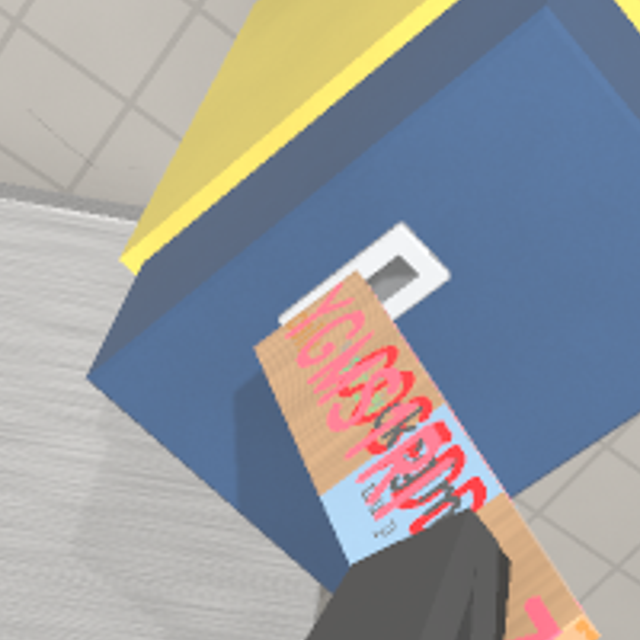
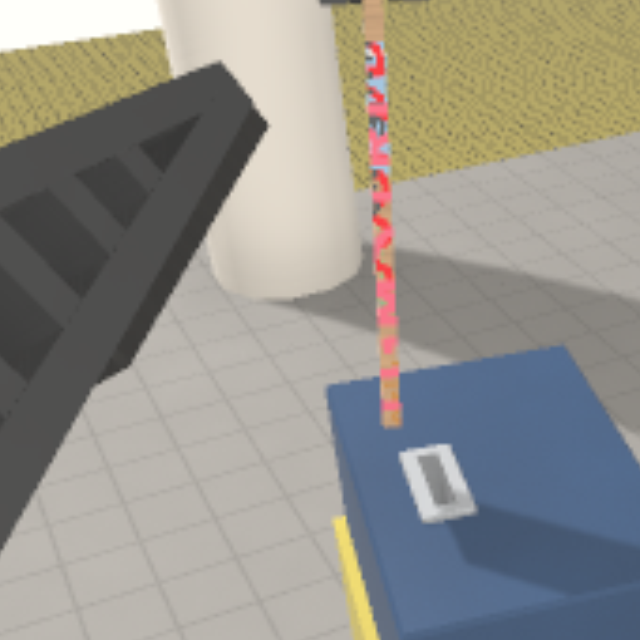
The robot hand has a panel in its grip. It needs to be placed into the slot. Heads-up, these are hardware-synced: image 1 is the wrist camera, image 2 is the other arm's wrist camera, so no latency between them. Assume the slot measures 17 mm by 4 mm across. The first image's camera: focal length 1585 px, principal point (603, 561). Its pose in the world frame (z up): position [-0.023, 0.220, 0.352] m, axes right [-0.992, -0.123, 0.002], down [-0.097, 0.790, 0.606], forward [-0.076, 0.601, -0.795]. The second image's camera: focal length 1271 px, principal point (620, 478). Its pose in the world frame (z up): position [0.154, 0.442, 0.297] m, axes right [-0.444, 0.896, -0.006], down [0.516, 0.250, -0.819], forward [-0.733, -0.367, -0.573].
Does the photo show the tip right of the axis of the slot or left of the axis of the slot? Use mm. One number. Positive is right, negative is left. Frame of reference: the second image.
-6.8
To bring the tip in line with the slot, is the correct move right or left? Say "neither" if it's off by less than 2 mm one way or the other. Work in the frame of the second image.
Right
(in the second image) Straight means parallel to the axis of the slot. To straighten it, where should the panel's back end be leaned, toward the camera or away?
It should be leaned toward the camera.
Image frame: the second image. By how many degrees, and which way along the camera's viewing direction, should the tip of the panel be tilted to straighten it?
20.5° away from the camera
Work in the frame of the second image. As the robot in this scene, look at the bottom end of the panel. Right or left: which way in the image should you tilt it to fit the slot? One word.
right
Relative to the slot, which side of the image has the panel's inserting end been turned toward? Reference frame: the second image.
Left
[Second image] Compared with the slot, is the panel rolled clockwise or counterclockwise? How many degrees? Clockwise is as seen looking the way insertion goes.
7.7 deg clockwise
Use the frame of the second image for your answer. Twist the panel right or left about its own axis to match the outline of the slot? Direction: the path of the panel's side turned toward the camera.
Right
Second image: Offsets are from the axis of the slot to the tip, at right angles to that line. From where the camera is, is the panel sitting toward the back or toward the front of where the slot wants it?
front
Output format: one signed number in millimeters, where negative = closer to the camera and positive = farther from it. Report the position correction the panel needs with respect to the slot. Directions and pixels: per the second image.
0.7
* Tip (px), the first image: (312, 316)
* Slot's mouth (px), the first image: (362, 300)
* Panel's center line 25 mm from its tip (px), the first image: (354, 394)
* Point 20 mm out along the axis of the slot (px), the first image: (343, 376)
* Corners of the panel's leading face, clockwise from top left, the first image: (253, 346), (356, 268), (370, 286), (268, 364)
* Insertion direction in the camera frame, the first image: [0.00, -0.61, 0.80]
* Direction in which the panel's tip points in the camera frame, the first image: [-0.34, -0.48, 0.81]
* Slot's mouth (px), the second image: (436, 478)
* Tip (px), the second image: (391, 418)
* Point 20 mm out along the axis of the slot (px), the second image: (426, 385)
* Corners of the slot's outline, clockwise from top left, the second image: (416, 456), (437, 452), (457, 502), (435, 506)
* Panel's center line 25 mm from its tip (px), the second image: (384, 276)
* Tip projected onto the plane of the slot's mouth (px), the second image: (399, 485)
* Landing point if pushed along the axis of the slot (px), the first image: (328, 263)
